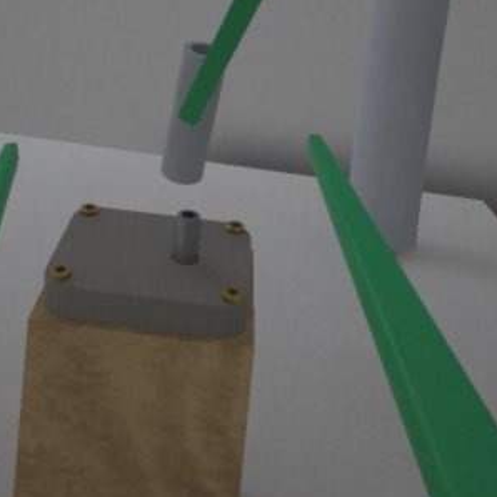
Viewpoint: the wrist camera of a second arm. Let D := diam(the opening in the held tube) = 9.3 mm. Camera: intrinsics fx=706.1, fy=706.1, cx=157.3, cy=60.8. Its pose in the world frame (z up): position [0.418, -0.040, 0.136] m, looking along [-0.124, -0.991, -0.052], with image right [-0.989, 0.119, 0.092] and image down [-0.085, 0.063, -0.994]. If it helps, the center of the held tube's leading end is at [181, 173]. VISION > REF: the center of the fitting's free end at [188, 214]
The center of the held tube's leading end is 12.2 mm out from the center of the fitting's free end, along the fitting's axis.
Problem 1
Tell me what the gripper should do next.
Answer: Tilt the held tube's rear end 6° left and 6° away from the camera, pivoting on its leading end. Shift the held tube 3.4 mm right and 3.7 mm toward the camera. Then guide it straight on.
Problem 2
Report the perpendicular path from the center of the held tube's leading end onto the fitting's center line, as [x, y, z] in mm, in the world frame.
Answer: [-2.7, 4.2, -0.8]
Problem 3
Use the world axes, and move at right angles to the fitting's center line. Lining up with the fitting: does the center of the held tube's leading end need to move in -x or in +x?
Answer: -x
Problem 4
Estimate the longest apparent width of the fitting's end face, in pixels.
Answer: 22 px
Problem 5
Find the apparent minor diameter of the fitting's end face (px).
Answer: 10 px
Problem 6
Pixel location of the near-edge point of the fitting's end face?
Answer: [188, 220]
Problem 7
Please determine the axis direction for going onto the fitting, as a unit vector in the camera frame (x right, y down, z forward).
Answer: [-0.07, 0.96, 0.27]
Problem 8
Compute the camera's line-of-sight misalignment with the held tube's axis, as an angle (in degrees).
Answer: 59°
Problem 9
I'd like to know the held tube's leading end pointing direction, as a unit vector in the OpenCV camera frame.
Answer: [-0.16, 0.91, 0.38]
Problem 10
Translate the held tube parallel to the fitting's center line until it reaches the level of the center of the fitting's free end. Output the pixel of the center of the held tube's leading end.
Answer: [178, 208]
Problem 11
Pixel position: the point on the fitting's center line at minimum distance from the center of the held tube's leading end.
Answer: [191, 179]
